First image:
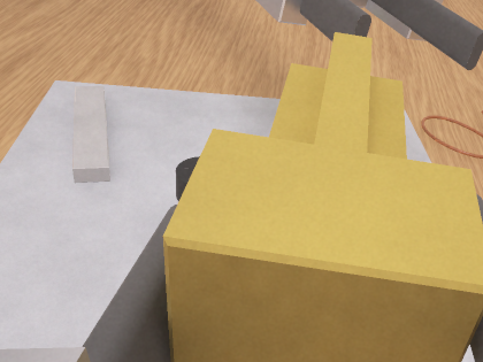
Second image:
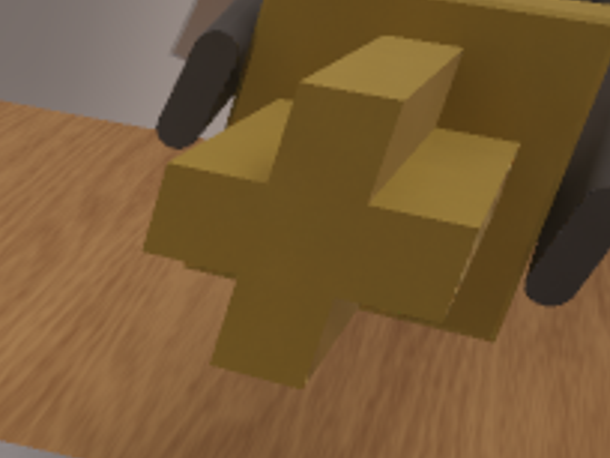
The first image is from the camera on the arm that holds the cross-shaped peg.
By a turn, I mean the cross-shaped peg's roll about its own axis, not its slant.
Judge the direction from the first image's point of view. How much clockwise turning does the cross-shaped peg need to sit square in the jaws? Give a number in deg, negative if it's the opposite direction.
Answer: -11.7
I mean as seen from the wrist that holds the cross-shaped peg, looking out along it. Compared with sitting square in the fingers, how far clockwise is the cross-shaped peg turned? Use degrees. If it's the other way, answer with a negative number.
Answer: 11.7
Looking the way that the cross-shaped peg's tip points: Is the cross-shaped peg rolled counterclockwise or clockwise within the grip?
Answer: clockwise
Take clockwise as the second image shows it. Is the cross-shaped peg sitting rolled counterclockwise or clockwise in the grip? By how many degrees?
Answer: 11.7 degrees counterclockwise
